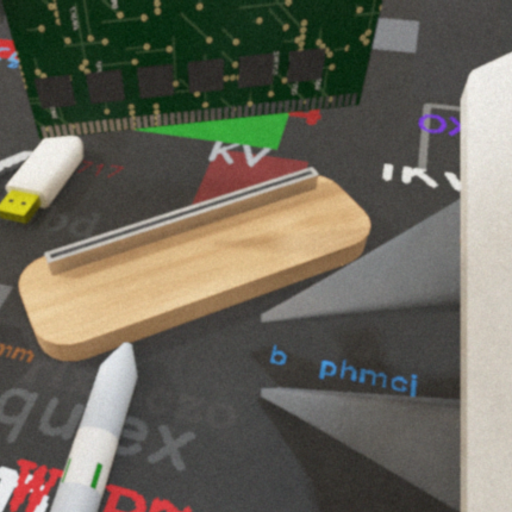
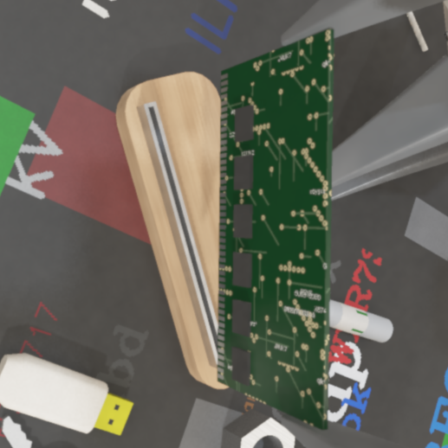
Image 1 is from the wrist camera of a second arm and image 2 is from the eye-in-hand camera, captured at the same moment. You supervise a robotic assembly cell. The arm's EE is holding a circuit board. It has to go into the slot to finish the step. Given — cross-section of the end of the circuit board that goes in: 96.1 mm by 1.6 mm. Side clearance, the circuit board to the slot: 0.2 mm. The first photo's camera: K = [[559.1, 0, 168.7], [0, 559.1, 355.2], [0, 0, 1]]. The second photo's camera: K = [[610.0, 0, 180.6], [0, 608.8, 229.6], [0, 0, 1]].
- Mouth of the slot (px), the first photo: (187, 212)
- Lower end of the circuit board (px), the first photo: (199, 121)
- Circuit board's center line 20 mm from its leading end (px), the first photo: (198, 52)
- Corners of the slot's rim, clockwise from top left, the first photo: (55, 252), (305, 171), (308, 175), (57, 256)
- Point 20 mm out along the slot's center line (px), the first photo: (186, 160)
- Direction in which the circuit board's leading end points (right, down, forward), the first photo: [0.06, 0.59, 0.80]
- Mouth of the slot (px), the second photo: (187, 239)
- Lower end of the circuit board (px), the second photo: (220, 227)
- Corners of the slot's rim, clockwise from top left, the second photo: (149, 113), (155, 111), (223, 357), (218, 359)
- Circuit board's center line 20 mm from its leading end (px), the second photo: (258, 228)
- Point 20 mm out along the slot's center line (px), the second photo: (217, 241)
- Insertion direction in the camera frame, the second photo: [-0.48, -0.01, 0.88]
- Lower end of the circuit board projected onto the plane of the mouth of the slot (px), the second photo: (175, 226)
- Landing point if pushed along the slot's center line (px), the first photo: (199, 201)
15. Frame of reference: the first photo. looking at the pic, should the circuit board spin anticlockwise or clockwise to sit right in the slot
anticlockwise
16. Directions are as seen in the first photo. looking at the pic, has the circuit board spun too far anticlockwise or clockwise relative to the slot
clockwise
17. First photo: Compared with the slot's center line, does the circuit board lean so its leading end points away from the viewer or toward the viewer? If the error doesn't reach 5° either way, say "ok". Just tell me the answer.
ok
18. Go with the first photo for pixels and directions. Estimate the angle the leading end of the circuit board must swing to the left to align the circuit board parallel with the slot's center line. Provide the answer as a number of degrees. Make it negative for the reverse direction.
1
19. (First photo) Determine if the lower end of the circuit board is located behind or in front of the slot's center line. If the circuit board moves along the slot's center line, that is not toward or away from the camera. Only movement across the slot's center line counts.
Behind
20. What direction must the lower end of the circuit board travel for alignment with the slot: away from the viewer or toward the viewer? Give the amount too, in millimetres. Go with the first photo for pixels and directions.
5 mm toward
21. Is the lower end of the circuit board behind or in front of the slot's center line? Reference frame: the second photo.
In front
